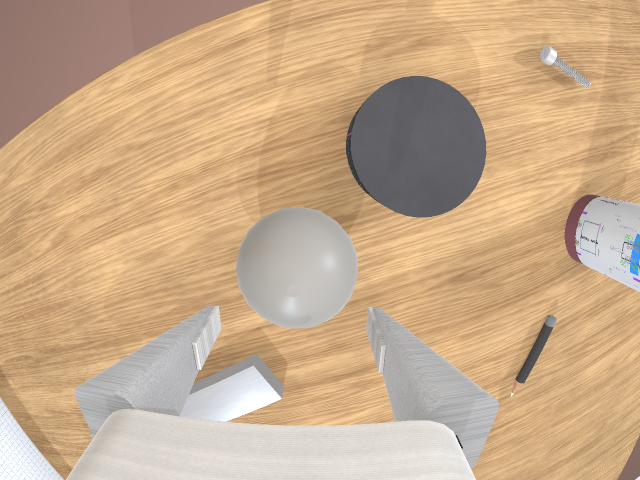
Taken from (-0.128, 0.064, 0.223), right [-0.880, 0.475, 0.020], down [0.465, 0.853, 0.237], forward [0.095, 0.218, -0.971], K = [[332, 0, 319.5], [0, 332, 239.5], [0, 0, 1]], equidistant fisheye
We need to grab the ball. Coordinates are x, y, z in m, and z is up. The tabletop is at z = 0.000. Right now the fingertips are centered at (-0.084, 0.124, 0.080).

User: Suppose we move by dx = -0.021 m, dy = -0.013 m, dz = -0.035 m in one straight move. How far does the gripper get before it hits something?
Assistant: About 0.028 m
